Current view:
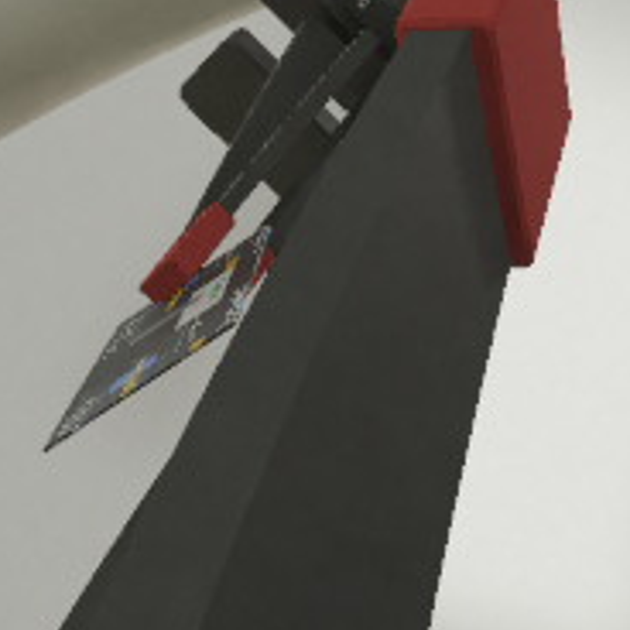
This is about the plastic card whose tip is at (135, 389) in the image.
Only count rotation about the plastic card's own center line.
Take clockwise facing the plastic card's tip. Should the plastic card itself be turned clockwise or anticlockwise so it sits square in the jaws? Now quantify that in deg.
13° anticlockwise
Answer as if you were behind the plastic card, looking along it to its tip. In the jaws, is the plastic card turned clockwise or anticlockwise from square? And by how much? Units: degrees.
13° anticlockwise
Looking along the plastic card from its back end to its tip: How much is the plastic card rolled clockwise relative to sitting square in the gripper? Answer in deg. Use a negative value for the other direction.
-13
